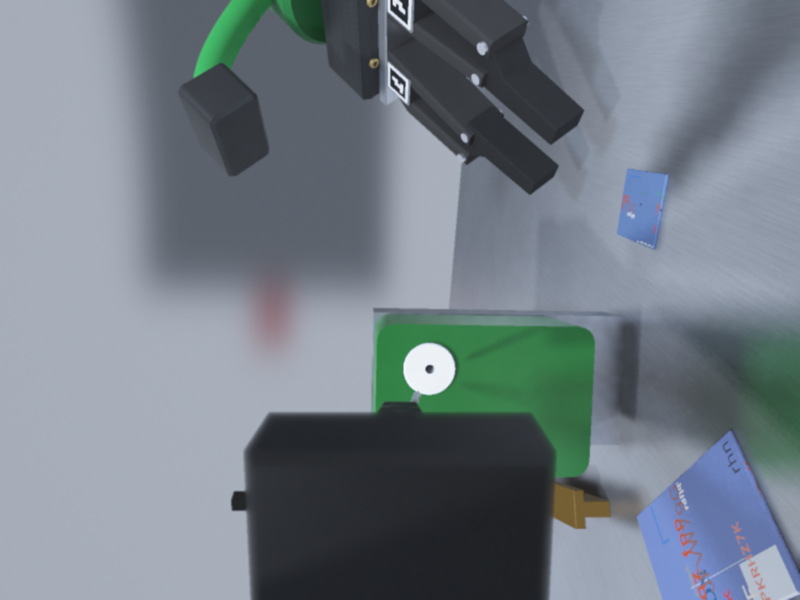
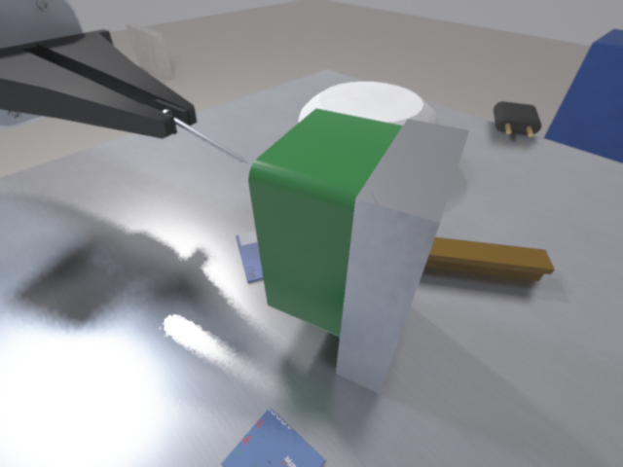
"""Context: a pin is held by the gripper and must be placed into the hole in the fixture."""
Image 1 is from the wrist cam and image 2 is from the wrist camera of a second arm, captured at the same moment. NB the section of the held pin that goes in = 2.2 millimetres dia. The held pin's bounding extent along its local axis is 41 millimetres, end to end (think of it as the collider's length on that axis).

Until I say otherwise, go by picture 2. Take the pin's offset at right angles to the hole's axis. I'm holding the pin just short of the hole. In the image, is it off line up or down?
up
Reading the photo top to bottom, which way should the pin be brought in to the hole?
Toward the bottom
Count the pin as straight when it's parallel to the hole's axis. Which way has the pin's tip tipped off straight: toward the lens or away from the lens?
Away from the lens, by 4°.
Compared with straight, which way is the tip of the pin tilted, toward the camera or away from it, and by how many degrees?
Away from the camera, 4°
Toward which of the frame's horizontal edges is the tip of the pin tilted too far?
Toward the bottom edge
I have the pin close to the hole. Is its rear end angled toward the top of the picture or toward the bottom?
Top
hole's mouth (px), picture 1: (429, 369)
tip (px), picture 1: (418, 391)
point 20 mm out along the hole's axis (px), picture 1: (438, 382)
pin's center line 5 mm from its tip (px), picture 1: (416, 396)
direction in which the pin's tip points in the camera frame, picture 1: [0.15, -0.16, 0.98]
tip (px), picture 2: (247, 163)
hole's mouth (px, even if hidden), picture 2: (272, 189)
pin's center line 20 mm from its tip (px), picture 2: (206, 139)
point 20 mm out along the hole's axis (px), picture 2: (227, 175)
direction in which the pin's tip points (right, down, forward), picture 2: [0.83, 0.51, -0.23]
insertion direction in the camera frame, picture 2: [0.90, 0.30, -0.32]
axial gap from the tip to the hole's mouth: 12.9 mm
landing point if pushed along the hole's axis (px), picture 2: (277, 171)
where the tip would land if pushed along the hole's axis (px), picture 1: (414, 381)
